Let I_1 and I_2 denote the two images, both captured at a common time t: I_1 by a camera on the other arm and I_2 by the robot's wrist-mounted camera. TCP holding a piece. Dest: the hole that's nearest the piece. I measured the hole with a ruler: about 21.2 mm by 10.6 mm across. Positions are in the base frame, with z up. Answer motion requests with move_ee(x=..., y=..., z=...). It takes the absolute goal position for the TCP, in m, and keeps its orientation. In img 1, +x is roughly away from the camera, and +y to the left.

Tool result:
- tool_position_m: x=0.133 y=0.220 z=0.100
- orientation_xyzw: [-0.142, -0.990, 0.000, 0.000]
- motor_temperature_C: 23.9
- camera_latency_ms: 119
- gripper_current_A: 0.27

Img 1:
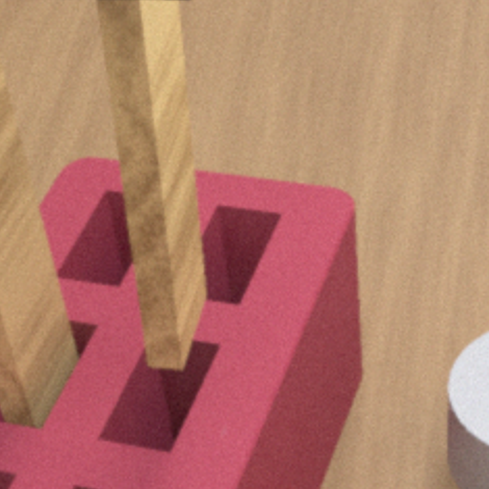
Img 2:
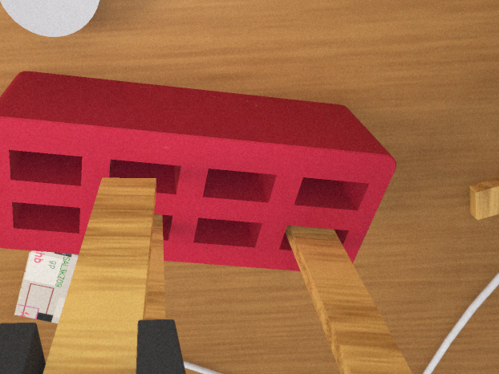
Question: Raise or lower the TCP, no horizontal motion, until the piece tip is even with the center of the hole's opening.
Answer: move_ee(x=0.133, y=0.220, z=0.093)
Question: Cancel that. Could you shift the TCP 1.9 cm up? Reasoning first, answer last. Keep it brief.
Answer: Now at x=0.133 y=0.220 z=0.100
Move by x=0.000 y=0.000 z=0.019
x: 0.133 + 0.000 = 0.133
y: 0.220 + 0.000 = 0.220
z: 0.100 + 0.019 = 0.119
Answer: move_ee(x=0.133, y=0.220, z=0.119)
